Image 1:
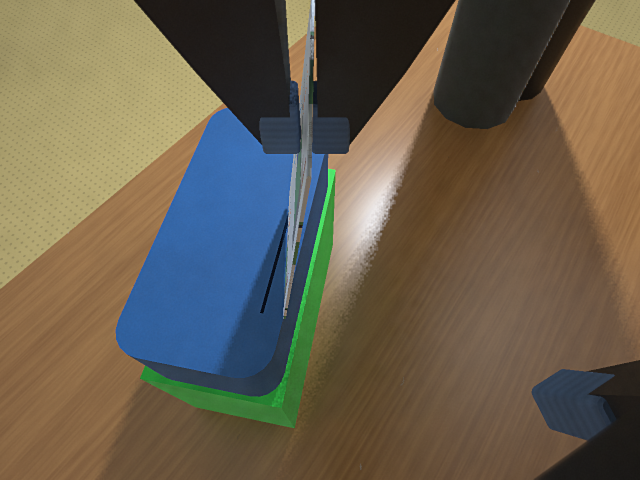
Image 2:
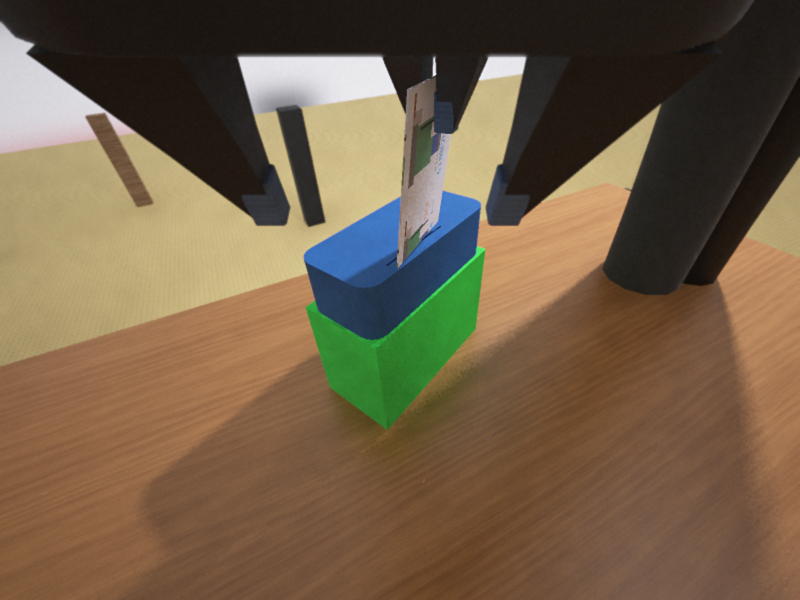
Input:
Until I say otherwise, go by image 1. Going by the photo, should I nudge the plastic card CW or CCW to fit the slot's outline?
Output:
Nudge it 11° CW.

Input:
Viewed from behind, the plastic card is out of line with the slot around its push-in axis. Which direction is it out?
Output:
Counterclockwise

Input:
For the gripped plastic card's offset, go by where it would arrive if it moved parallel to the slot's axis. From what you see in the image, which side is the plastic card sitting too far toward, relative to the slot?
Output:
The right

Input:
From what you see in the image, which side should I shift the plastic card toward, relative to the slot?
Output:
The left

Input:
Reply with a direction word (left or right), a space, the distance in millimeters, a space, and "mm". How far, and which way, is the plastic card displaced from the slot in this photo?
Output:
right 3.0 mm

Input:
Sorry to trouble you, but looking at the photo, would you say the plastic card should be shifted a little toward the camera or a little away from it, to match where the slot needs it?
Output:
away

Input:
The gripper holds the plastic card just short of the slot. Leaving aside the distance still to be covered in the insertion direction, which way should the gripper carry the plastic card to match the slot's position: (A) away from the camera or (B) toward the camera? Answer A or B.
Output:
A

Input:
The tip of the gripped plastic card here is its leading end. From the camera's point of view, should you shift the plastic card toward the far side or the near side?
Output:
The far side

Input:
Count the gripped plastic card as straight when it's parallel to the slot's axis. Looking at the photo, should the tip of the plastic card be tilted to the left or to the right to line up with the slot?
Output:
To the right.

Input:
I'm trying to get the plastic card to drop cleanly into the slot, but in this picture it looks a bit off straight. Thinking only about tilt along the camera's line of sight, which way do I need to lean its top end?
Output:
Away from the camera
